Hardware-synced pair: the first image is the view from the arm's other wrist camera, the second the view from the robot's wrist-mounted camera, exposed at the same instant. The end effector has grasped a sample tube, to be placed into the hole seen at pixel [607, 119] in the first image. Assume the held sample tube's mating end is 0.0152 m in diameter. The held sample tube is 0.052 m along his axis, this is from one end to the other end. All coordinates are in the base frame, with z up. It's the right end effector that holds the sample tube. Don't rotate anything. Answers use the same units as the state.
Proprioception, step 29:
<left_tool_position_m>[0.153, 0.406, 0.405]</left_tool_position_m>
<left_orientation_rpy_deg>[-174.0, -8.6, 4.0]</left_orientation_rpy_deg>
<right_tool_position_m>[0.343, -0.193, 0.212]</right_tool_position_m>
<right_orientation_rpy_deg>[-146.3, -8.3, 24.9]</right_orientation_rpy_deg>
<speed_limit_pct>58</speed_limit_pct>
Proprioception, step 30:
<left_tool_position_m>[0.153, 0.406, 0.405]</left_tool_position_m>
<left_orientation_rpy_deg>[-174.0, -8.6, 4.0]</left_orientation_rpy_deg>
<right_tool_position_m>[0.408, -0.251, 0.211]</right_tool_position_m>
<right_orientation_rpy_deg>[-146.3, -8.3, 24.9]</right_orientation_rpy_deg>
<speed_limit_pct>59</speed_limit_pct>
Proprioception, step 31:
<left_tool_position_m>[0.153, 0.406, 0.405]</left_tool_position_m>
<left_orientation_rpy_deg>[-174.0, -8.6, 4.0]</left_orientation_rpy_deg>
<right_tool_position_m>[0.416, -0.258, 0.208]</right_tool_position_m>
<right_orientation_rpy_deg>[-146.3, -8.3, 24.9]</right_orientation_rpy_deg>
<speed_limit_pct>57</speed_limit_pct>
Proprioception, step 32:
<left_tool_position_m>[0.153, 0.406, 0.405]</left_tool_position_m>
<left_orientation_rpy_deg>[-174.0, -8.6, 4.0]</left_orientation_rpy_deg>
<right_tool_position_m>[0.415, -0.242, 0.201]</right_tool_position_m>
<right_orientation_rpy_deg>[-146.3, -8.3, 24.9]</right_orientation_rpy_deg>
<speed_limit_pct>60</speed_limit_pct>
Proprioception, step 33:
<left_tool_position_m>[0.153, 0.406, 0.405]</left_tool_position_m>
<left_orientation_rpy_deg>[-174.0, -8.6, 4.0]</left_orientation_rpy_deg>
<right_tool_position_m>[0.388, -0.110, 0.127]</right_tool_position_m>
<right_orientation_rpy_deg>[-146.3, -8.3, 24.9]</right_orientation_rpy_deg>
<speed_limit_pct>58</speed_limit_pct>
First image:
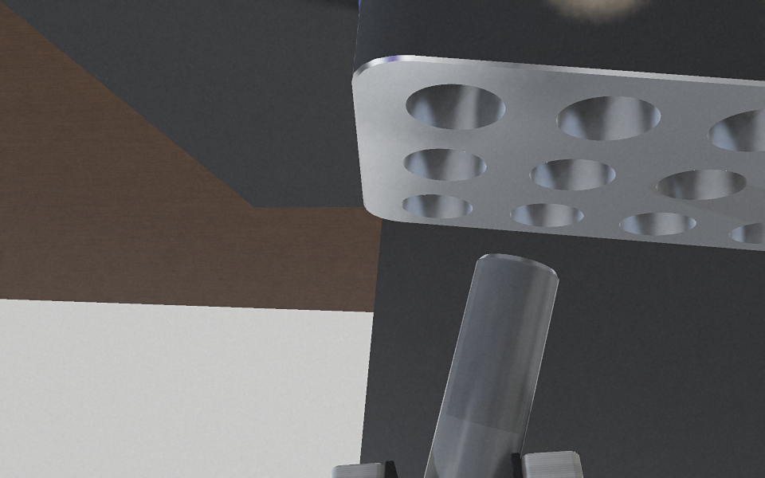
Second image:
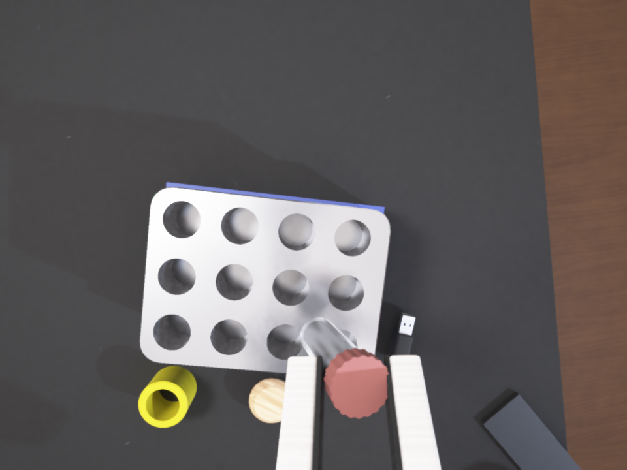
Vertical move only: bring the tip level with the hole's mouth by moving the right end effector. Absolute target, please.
[0.388, -0.110, 0.103]
